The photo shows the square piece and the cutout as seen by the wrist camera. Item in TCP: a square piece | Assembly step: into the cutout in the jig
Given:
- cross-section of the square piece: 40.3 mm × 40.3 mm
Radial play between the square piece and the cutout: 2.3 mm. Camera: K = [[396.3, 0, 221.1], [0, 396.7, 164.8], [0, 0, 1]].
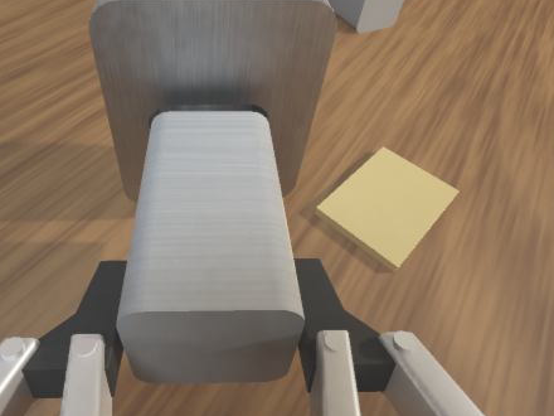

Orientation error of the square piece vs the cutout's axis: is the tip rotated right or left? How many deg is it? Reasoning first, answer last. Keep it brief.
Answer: Tip at (210, 157)
50 mm back along its center line: (211, 278)
If it were straight, that would be at (222, 284)
The difference has a component of 10.3 px left
At about 3.61 px/mm, that's 10.3 / 3.61 = 2.9 mm
Its tail end leans asin(2.9 / 50) = 3° that way, so its tip points right
Answer: 3 degrees right

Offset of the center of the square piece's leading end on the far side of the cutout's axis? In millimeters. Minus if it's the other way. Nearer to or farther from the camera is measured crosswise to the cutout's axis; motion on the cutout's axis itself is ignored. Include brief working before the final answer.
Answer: Tip at (210, 157), cutout at (208, 149)
Gap along the axis ≈ 10.8 mm
Pushed straight in, it lands at (208, 137)
Its miss has a component of 12.5 px closer to the camera
Scale that way ≈ 1.85 px/mm
Offset = 12.5 / 1.85 = 6.8 mm
Answer: -6.8

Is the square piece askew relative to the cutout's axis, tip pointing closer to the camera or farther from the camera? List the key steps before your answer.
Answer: If it were straight, the square piece would be seen about 46° from end-on
It's seen about 42° from end-on
Its tail end leans 46 - 42 = 4° closer to the camera, so its tip points farther from the camera
Answer: farther

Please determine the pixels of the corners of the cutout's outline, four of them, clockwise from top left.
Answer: (146, 106), (271, 103), (258, 183), (156, 188)

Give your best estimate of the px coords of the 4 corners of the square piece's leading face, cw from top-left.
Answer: (149, 111), (270, 111), (260, 194), (160, 195)

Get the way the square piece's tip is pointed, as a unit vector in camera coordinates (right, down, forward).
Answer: [-0.02, -0.68, 0.73]
